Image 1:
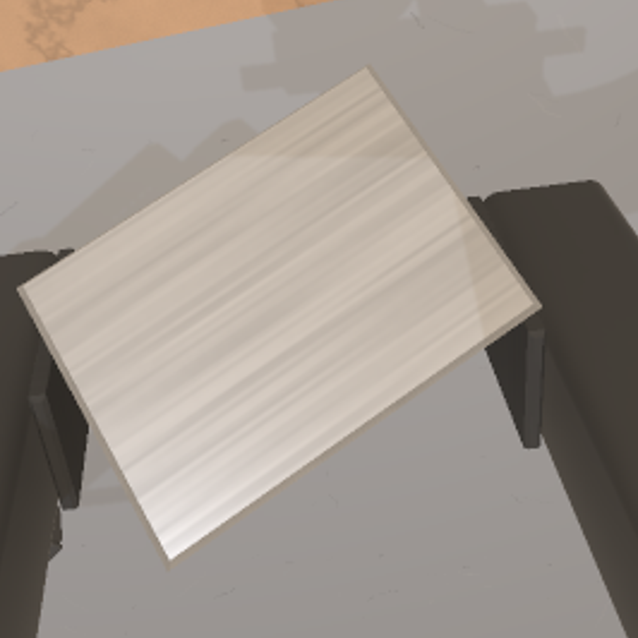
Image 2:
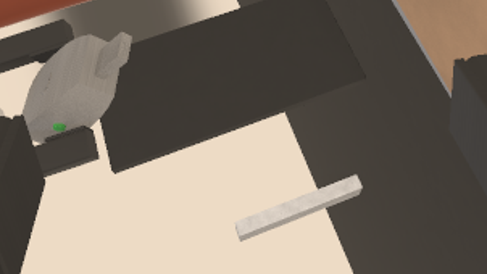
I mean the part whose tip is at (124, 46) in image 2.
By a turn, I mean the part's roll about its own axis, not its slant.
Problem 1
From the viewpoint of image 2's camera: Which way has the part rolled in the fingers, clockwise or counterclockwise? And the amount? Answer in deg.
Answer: clockwise, 25.6°
